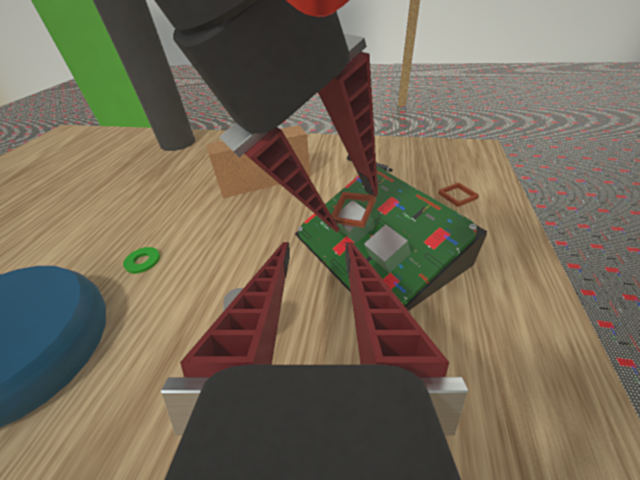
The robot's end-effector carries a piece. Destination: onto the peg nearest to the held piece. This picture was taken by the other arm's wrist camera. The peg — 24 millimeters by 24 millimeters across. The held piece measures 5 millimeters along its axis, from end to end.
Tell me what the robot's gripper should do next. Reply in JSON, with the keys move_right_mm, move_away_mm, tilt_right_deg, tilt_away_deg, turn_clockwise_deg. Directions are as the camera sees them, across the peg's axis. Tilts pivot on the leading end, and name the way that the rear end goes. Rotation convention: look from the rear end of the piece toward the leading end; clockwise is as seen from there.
{"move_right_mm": -3.8, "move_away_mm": -1.6, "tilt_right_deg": -2, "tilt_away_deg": -1, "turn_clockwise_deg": 29}

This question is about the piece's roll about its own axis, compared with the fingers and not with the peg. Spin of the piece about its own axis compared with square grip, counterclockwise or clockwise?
Counterclockwise

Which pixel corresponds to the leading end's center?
[353, 211]

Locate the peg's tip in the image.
[351, 215]

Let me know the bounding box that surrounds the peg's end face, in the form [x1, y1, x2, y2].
[332, 200, 370, 231]

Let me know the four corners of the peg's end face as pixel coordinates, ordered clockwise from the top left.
[332, 217], [352, 200], [370, 213], [349, 231]

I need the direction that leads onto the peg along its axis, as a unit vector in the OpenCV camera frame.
[0.36, 0.53, 0.77]

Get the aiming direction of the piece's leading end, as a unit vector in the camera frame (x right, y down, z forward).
[0.32, 0.55, 0.77]

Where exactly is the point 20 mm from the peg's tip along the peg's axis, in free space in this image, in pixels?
[344, 201]

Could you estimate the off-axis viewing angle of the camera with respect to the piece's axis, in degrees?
42.0 degrees

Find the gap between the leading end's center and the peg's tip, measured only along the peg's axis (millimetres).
1.7 mm

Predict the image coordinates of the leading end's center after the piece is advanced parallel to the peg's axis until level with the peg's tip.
[354, 212]
